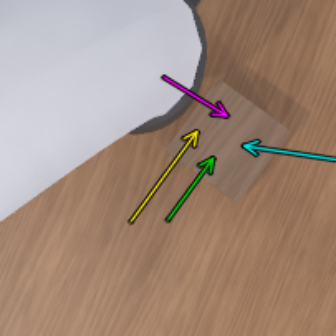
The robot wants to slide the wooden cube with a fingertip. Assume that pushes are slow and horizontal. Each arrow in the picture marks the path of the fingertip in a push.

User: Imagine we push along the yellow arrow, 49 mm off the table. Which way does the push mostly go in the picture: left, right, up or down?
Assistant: up

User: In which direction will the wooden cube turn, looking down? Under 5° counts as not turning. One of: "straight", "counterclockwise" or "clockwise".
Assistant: clockwise
